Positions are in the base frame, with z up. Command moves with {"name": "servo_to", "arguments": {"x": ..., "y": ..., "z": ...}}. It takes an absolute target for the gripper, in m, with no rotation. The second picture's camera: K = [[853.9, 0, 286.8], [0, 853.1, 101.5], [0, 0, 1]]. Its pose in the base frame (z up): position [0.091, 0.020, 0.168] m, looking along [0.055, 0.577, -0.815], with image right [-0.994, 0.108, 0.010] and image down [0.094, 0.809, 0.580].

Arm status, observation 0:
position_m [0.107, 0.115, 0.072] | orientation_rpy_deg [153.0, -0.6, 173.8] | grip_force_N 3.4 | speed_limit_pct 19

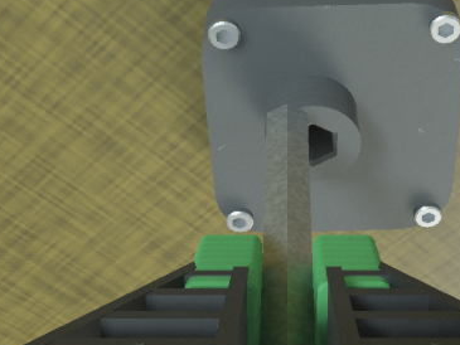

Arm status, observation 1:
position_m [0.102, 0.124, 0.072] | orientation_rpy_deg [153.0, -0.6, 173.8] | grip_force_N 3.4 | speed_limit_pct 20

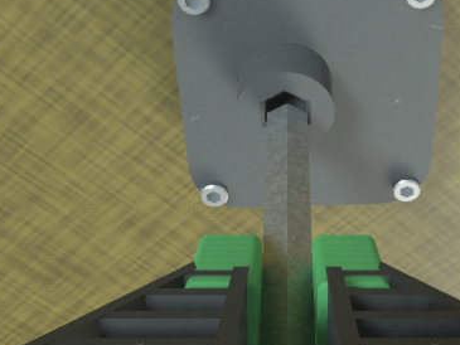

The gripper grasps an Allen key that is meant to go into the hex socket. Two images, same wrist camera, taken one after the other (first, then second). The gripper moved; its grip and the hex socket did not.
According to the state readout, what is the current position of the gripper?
[0.102, 0.124, 0.072]

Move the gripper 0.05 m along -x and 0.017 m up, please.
{"name": "servo_to", "arguments": {"x": 0.052, "y": 0.124, "z": 0.089}}
